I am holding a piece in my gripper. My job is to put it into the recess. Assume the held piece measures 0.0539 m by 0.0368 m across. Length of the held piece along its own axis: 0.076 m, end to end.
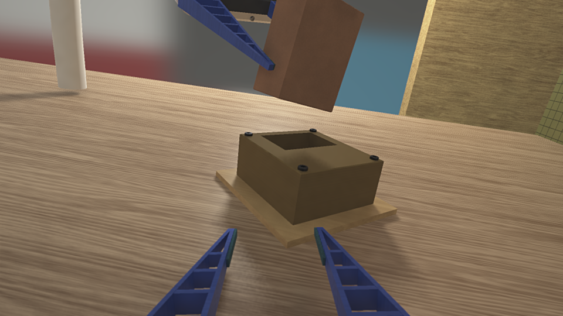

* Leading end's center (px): [292, 101]
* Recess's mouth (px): [299, 140]
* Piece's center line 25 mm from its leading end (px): [302, 69]
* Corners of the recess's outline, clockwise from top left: [260, 135], [310, 132], [337, 145], [285, 150]
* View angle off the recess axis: 74°
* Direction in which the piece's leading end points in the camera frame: [-0.28, 0.93, 0.23]
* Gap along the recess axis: 34 mm
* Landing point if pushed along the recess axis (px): [287, 141]
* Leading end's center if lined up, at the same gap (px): [305, 100]
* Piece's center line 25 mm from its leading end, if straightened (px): [297, 68]

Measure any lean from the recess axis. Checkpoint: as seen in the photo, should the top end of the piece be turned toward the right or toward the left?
left

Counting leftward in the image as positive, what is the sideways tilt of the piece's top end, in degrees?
-9°

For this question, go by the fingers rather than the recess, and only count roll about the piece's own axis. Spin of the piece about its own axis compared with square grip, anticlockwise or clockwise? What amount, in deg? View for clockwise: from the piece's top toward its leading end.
0°

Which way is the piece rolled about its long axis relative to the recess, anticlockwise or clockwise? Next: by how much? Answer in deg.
0°

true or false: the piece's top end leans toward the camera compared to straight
false

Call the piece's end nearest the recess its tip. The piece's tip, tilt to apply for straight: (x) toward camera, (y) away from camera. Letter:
y

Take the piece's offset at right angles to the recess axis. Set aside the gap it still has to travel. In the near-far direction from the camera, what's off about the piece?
It's too near the camera.
